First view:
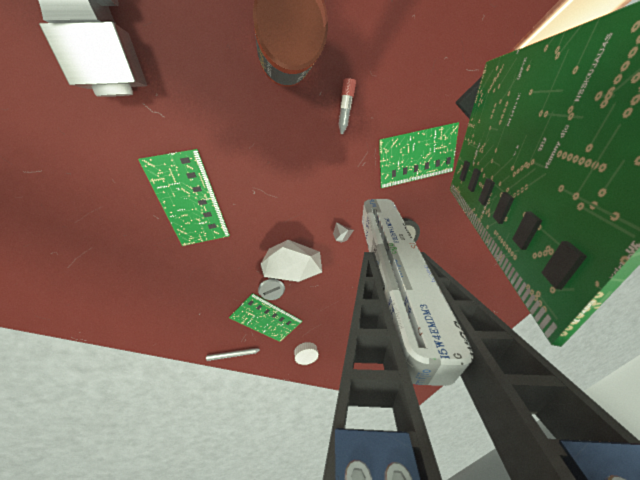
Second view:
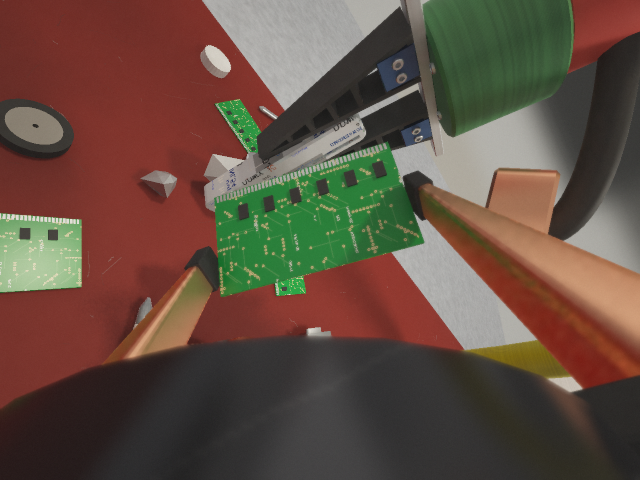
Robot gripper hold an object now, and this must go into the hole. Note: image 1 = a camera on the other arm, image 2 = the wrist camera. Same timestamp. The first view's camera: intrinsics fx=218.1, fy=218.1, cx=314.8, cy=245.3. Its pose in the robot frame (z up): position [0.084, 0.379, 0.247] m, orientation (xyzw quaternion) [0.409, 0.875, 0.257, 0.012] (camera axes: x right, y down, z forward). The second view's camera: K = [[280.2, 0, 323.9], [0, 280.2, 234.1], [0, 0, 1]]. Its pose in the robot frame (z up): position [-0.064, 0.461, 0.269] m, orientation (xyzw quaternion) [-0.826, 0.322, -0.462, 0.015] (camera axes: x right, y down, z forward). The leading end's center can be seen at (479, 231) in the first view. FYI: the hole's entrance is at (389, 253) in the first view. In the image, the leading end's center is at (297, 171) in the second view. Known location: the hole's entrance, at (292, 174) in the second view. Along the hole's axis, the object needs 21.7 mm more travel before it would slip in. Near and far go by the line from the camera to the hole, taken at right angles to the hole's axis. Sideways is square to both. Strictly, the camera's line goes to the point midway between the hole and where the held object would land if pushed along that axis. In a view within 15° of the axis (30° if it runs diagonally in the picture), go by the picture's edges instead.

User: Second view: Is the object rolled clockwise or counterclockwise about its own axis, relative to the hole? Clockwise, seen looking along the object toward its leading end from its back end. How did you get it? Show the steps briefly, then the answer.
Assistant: Across its leading end, its midline runs from (219, 196) to (382, 143)
Matched to the hole, that would run from (231, 204) to (379, 130)
So it's rolled about 13° clockwise
=> Clockwise
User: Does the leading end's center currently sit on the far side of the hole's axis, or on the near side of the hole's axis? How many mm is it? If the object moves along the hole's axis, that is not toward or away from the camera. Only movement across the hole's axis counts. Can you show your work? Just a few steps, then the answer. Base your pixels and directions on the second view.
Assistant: The second view: leading end at (297, 171), hole at (292, 174)
The first view: leading end at (479, 231), hole at (389, 253)
Let g be the gap along the axis, d the offset away from the second view's camera, and s the offset to the right in the second view
s ≈ 3.0 mm
In the second view it looks -0.7 mm out along the axis: 0.79 g + 0.61 d - 0.01 s = -0.7
In the first view it looks 29.1 mm across the axis (right is positive): -1.0 d - 0.07 s = 29.1
Solving: g = 21.8 mm, d = -29.3 mm
=> Near side, 29.3 mm
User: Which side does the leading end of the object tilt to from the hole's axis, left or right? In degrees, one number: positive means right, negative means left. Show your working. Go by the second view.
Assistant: Leading end at (297, 171)
50 mm back along its center line: (315, 263)
If it were straight, that would be at (321, 260)
The difference has a component of 6.3 px left
At about 2.27 px/mm, that's 6.3 / 2.27 = 2.8 mm
Its back end leans asin(2.8 / 50) = 3° that way, so its leading end points right
=> 3
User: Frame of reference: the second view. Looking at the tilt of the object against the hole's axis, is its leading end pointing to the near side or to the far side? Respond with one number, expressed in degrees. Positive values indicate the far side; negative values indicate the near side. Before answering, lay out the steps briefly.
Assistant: If it were straight, the object would be seen about 52° from end-on
It's seen about 54° from end-on
Its back end leans 54 - 52 = 2° to the far side, so its leading end points to the near side
=> -2
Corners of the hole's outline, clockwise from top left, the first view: (372, 209), (375, 209), (424, 341), (417, 341)
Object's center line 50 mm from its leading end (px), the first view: (551, 53)
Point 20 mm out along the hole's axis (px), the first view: (397, 217)
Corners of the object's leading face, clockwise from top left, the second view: (218, 196), (382, 142), (382, 144), (219, 197)
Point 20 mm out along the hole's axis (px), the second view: (299, 200)
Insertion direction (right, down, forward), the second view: [-0.25, -0.88, 0.41]
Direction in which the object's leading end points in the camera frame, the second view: [-0.20, -0.90, 0.38]
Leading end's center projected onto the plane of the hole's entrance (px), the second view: (288, 140)
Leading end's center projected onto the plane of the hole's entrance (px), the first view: (458, 274)
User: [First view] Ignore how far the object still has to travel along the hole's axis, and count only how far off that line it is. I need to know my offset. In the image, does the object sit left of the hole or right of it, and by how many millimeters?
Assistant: Right of it, 29.6 mm
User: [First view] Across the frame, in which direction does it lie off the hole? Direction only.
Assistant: right
